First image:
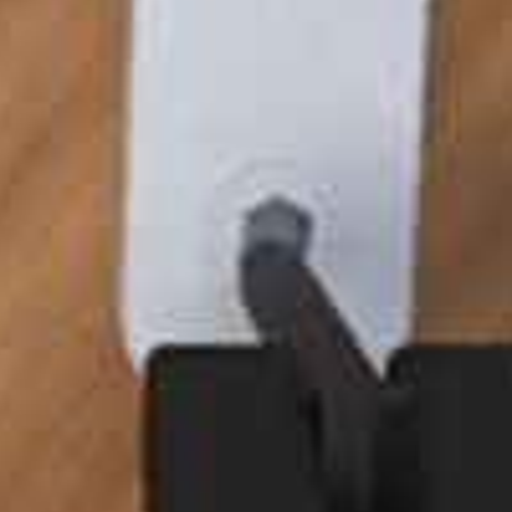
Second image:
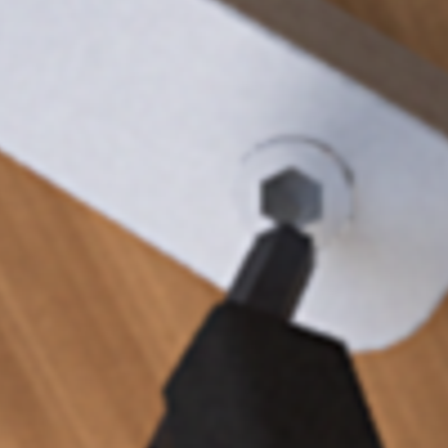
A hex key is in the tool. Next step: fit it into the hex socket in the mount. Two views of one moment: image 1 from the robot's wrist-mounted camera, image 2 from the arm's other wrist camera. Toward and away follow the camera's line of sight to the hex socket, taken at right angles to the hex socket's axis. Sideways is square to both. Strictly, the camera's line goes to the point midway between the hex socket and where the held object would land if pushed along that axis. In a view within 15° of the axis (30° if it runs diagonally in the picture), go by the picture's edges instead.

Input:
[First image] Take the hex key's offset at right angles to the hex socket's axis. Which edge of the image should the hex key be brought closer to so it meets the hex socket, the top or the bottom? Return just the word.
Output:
top
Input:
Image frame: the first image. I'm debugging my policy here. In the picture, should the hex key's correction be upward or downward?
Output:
Upward
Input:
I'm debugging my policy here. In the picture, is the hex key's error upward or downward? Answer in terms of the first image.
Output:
Downward
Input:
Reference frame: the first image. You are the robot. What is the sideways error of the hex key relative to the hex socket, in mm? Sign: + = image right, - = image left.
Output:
-1.7 mm
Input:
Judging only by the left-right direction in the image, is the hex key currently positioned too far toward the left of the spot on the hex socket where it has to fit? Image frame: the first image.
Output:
Yes
